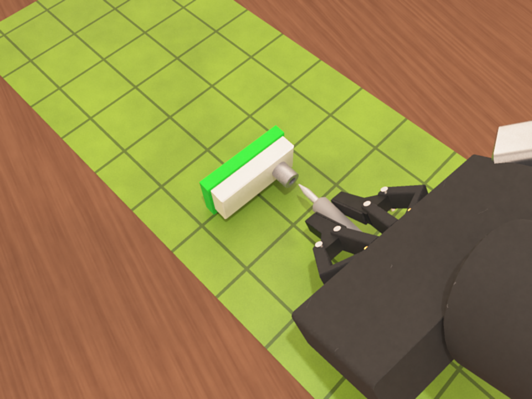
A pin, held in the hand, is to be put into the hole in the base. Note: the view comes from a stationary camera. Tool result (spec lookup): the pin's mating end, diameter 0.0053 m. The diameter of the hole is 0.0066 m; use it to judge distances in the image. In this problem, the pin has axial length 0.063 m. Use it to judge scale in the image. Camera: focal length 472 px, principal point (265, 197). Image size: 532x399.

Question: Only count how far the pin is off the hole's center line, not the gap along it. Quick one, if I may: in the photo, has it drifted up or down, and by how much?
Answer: Up, 1 mm

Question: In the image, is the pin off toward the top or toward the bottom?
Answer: Top

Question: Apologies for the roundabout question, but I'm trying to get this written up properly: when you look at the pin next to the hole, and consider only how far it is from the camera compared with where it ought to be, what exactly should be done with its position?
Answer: Move it farther from the camera
